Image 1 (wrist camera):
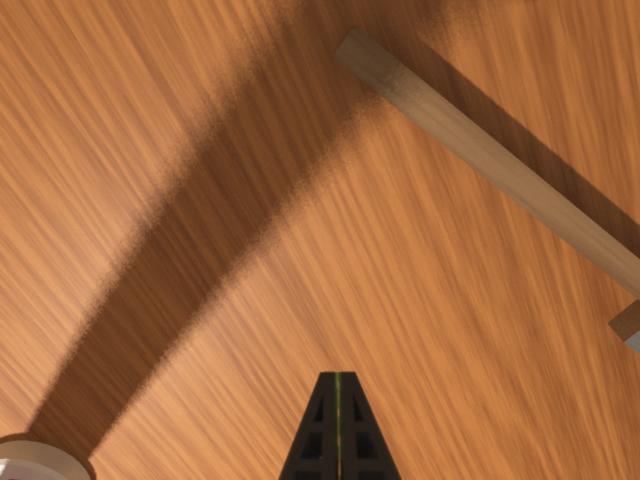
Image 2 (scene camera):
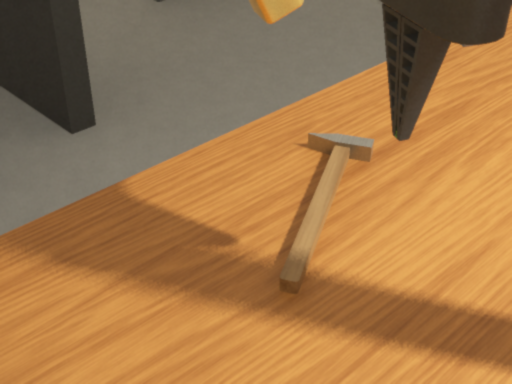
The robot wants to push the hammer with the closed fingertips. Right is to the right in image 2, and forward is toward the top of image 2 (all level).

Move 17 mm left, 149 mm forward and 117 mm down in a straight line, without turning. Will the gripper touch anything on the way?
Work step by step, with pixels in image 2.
Path of the gripper's tip: (400, 137) to (348, 162)
Height above the table: 149 mm to 31 mm
Nothing is in the way.
Answer: No.
